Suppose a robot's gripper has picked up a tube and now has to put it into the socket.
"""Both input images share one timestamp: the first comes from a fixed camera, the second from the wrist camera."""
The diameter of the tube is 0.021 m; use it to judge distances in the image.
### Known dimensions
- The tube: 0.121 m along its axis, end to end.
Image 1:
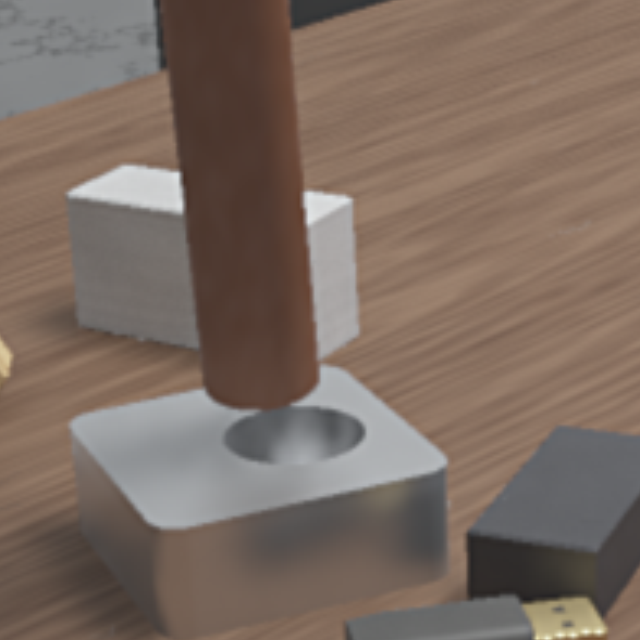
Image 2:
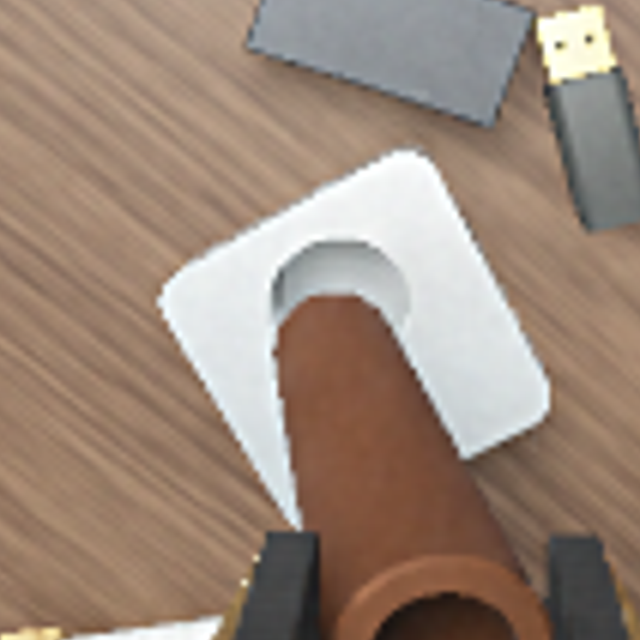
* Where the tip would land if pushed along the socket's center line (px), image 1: [265, 434]
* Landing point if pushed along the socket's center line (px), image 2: [338, 338]
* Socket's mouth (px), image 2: [339, 308]
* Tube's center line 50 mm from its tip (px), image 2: [363, 435]

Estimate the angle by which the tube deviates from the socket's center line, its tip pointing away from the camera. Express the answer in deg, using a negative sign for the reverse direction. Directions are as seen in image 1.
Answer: 9
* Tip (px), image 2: [334, 351]
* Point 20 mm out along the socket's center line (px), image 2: [330, 333]
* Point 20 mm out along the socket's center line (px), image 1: [287, 331]
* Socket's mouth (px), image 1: [294, 434]
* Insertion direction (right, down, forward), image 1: [0.08, 0.93, 0.35]
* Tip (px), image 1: [261, 379]

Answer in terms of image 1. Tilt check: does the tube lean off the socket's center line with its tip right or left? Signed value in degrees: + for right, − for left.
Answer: 1

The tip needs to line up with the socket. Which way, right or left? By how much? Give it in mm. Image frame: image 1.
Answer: Right, 5 mm

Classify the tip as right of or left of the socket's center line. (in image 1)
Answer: Left
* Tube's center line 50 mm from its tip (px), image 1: [236, 128]

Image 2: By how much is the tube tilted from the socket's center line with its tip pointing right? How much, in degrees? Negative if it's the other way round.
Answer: -9

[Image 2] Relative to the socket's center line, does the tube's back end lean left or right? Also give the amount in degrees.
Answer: Right, 9°
